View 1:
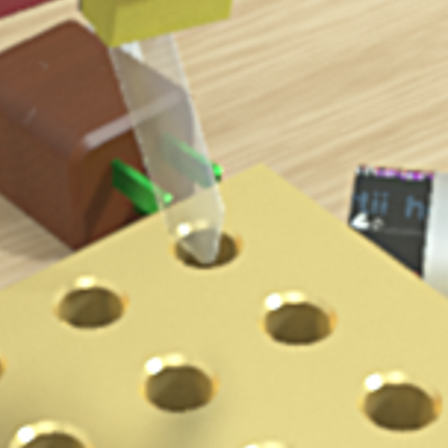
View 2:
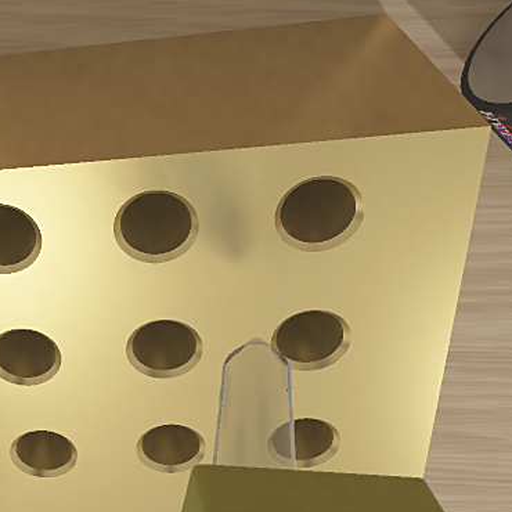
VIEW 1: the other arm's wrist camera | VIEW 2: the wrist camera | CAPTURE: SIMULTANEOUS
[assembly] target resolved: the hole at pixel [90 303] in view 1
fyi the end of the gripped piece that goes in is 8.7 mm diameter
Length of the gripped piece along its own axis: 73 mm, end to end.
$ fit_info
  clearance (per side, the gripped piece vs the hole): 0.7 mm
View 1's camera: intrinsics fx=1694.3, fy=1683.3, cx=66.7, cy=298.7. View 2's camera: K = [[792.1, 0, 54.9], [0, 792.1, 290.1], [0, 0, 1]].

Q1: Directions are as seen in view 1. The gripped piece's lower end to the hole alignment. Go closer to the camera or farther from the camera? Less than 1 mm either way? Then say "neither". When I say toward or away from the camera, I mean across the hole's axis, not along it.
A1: farther
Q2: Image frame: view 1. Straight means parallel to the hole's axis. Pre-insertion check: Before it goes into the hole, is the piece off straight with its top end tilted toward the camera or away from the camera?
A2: Its top end is tilted 3.4° away from the camera.
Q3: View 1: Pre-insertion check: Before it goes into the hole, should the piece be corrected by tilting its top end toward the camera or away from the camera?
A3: Its top end should be tilted 3.4° toward the camera.
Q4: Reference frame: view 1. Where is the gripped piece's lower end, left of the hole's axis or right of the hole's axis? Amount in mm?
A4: 17.9 mm right
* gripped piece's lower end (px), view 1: [207, 259]
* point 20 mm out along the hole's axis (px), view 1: [82, 201]
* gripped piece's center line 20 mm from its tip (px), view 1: [174, 150]
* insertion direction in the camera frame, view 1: [0.06, 0.74, 0.67]
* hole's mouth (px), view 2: [155, 227]
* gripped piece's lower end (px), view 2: [257, 343]
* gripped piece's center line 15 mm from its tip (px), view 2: [255, 404]
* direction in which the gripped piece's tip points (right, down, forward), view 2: [0.23, -0.43, 0.87]
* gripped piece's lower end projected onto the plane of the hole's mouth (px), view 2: [246, 297]
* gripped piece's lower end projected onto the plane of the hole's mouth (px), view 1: [208, 313]
